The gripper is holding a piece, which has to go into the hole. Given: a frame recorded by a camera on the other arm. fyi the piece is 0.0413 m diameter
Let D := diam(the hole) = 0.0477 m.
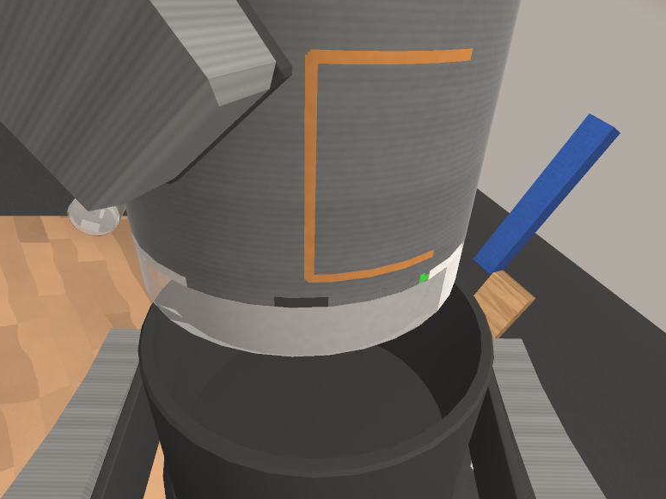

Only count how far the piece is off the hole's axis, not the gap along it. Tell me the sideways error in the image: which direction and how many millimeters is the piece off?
Left, 2.5 mm
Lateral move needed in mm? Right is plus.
2.5 mm
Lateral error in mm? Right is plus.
-2.5 mm
